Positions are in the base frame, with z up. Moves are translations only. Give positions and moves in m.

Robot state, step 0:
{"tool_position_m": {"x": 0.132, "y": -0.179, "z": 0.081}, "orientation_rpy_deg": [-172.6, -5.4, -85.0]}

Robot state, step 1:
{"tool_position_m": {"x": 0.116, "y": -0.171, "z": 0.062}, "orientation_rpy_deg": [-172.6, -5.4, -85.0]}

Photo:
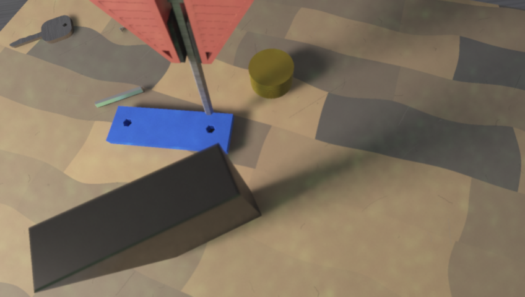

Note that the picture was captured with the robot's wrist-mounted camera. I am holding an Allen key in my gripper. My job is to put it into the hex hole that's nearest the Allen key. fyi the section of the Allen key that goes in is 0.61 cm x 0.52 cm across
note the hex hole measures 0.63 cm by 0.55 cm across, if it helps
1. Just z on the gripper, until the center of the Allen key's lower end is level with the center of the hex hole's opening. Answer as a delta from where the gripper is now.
{"x": 0.000, "y": 0.000, "z": -0.007}
